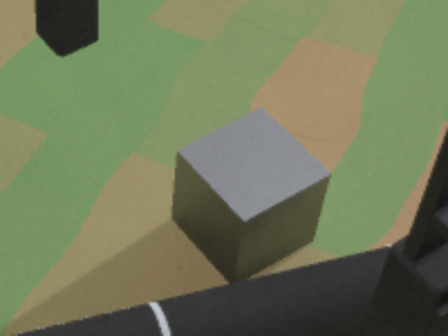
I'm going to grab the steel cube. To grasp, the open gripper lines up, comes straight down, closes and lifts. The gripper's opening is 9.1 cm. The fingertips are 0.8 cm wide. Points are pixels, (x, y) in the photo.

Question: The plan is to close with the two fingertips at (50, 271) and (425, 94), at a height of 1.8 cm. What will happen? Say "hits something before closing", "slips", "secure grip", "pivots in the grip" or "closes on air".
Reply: secure grip
